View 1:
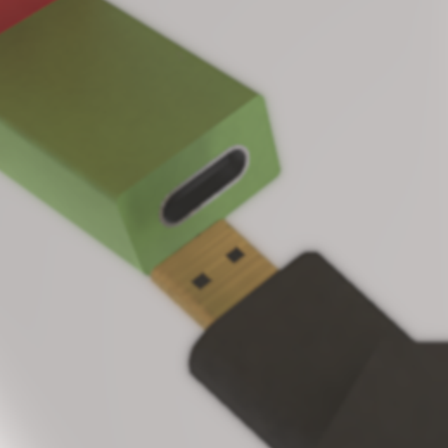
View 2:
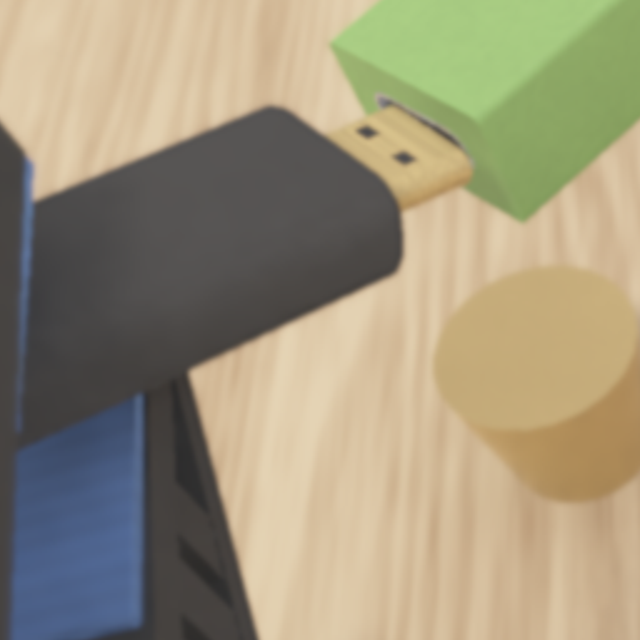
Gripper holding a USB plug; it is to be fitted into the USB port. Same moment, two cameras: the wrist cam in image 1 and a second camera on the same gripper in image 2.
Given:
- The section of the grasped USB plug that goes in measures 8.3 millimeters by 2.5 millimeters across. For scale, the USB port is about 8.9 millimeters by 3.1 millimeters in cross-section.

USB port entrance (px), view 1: (205, 185)
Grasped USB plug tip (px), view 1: (187, 248)
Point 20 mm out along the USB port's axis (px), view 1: (387, 306)
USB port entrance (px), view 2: (423, 130)
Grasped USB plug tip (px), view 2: (430, 143)
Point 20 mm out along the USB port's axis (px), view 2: (187, 335)
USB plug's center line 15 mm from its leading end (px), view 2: (221, 234)
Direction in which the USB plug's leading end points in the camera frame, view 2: [0.86, -0.34, 0.37]
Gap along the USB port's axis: 1.7 mm
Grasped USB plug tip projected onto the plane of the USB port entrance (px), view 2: (451, 124)
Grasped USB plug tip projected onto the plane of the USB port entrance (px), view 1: (172, 237)
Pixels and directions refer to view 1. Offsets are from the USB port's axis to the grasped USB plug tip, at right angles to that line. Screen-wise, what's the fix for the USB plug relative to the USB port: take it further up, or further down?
Take it further up on the screen.
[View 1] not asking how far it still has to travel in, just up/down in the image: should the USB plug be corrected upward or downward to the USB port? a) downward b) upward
b
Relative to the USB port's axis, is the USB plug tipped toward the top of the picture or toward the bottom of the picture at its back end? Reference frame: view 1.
Down
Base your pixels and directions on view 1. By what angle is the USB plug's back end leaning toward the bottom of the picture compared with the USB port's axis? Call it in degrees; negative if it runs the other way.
+8.3
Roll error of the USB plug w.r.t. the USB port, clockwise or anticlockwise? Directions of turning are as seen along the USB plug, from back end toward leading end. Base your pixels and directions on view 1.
Clockwise
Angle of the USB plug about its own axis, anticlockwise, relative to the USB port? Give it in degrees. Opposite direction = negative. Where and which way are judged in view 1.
-4.5
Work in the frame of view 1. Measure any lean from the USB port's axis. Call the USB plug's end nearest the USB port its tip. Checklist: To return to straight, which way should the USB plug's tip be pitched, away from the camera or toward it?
The tip should be pitched 18.4° away from the camera.
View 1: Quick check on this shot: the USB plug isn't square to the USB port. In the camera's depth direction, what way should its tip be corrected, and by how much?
Away from the camera, 18.4°
